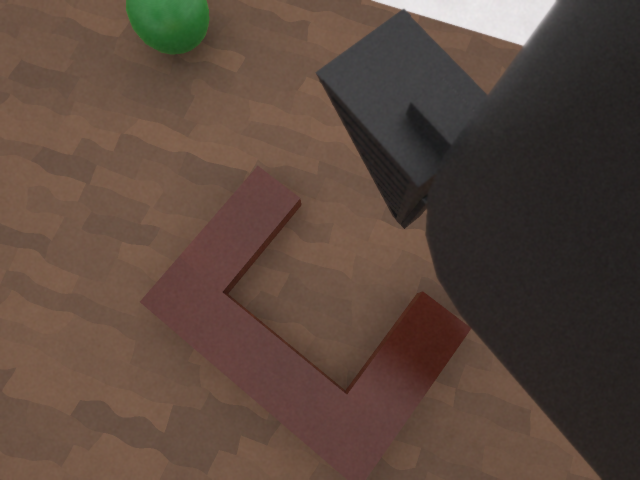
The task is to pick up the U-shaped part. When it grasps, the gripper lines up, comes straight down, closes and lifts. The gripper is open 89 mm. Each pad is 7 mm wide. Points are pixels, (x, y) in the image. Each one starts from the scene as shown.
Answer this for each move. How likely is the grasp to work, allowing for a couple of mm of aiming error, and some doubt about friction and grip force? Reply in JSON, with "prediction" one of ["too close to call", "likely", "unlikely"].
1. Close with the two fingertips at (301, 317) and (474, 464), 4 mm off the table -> {"prediction": "likely"}
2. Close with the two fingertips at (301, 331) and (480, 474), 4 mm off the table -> {"prediction": "likely"}
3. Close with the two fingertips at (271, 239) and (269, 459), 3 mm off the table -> {"prediction": "unlikely"}
